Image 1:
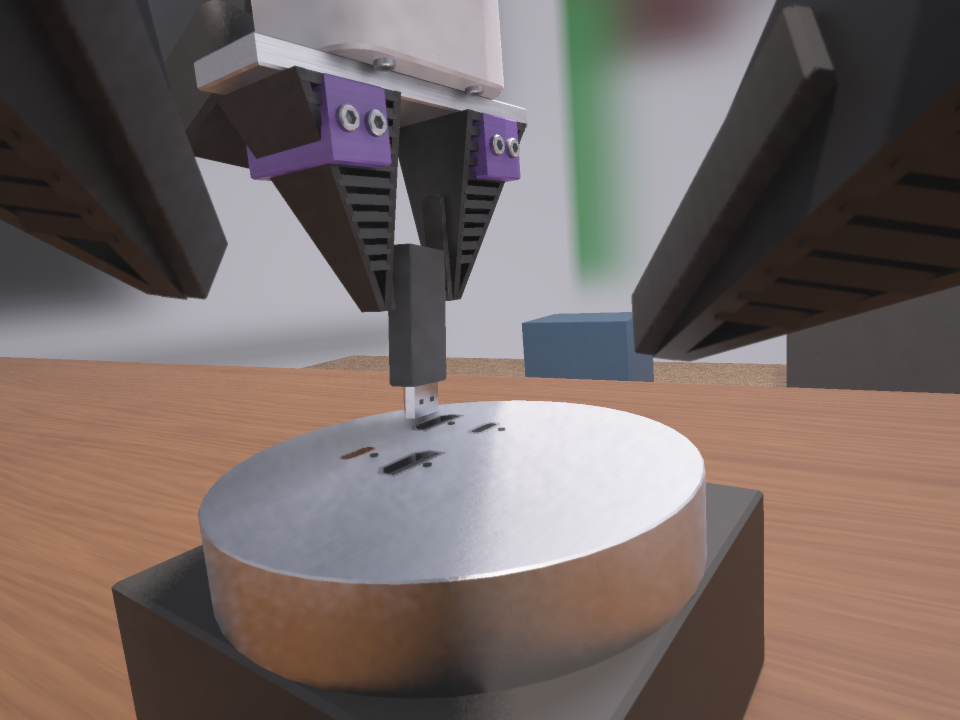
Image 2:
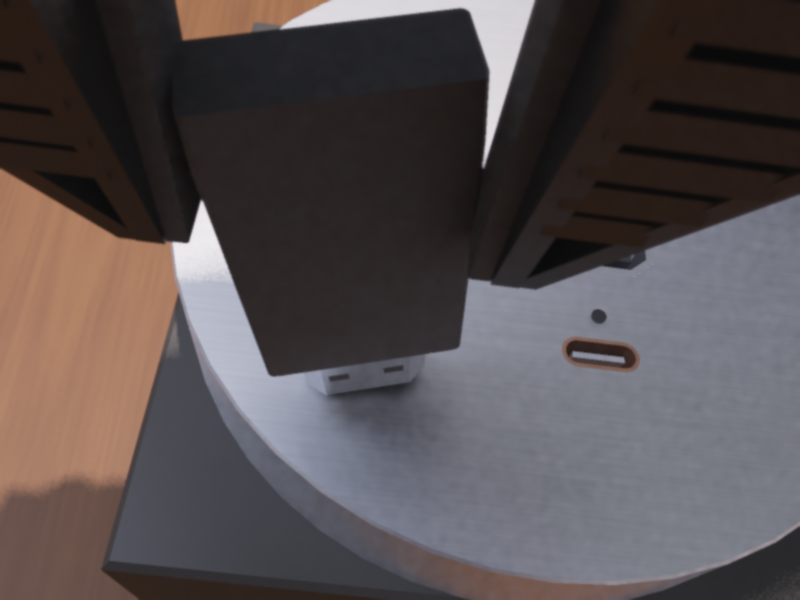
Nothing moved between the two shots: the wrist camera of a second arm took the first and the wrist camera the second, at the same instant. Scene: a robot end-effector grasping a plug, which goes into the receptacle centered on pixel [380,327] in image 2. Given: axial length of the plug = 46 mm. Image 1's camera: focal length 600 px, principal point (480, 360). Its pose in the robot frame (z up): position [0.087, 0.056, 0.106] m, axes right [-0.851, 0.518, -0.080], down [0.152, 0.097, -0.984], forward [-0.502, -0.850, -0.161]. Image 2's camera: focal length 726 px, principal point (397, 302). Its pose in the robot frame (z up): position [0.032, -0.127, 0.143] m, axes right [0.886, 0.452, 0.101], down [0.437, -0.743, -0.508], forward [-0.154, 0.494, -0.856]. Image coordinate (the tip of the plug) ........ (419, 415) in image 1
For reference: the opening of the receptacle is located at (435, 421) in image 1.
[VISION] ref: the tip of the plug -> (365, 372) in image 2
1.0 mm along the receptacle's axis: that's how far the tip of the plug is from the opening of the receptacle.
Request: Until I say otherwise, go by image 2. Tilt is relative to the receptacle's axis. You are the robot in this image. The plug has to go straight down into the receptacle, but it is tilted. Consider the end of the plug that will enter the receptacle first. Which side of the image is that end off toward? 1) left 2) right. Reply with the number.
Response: 2

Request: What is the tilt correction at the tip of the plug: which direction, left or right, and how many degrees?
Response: Left, 7°

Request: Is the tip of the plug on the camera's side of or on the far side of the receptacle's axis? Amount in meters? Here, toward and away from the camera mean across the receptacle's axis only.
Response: 0.0068 m to the camera's side

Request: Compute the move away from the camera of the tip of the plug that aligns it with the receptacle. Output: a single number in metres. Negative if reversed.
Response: 0.0068

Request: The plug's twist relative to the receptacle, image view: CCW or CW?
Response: CCW
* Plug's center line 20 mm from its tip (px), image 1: (418, 343)
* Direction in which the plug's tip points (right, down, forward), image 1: [0.01, 1.00, 0.07]
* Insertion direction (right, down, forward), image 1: [0.08, 0.98, 0.16]
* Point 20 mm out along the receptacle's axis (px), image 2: (396, 232)
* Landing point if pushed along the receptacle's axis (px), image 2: (365, 375)
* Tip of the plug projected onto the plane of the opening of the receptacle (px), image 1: (420, 418)
